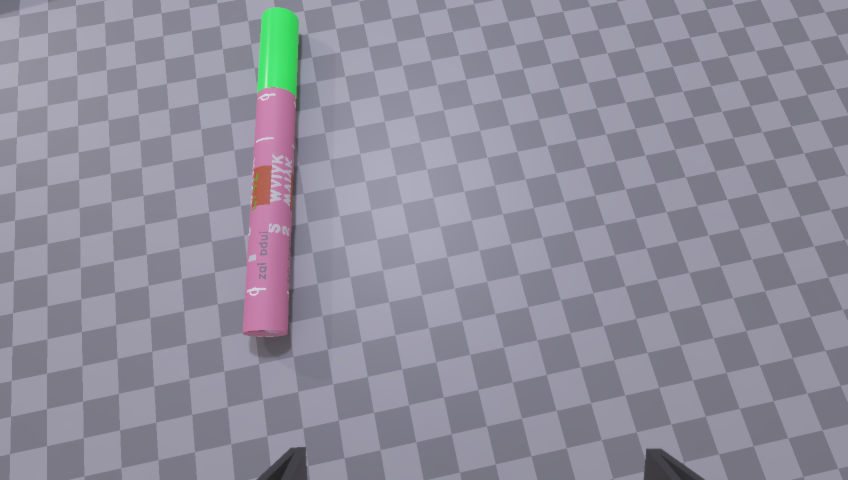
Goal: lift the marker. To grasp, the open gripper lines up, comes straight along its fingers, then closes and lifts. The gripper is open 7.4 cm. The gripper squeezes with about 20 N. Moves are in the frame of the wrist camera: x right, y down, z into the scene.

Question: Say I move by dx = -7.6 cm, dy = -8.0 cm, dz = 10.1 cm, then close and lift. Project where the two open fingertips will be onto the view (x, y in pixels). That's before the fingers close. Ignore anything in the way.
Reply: (171, 167) and (354, 166)

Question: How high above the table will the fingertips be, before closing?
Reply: 1.1 cm

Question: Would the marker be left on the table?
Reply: No.

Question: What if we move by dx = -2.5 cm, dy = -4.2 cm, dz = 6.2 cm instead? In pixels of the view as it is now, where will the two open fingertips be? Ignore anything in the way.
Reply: (271, 265) and (495, 265)

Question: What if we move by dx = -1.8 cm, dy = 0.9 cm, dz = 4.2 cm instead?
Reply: (274, 441) and (525, 442)

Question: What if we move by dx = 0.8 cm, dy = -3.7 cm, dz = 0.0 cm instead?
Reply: (344, 300) and (681, 300)

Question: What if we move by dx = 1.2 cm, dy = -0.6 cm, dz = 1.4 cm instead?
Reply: (366, 422) and (669, 423)

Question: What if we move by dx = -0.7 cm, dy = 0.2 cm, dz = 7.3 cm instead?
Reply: (330, 390) and (541, 391)
